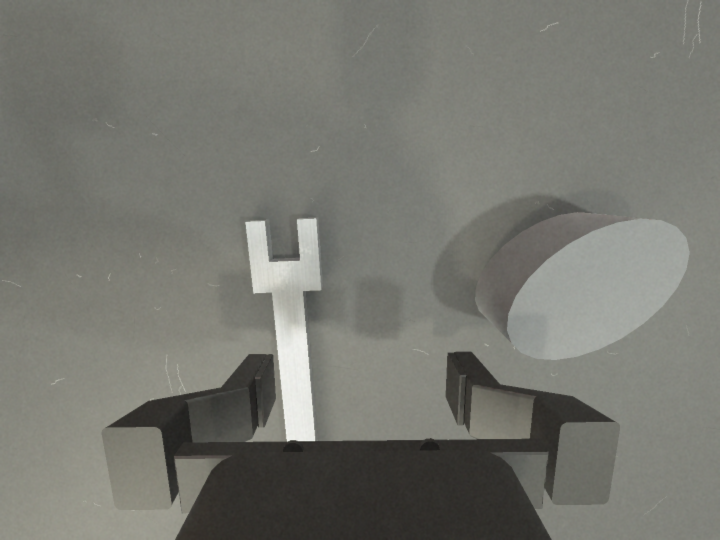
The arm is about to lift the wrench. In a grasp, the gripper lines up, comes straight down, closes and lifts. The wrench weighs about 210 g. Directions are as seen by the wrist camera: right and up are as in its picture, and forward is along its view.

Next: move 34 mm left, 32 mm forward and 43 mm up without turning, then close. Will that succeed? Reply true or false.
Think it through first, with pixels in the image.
Open fingertips: (219, 270) and (360, 269)
Their height above the table: 3 mm
Way in: clear.
The fingers overlap it by 5 mm from their tips.
Width at the pads: 33 mm
Once gripped, the pads press on it head-on.
Weight: about 210 g
Center of mass: (296, 376), 55 mm horizontally from the middle of where it's gripped
The pads can hold that.
Answer: true
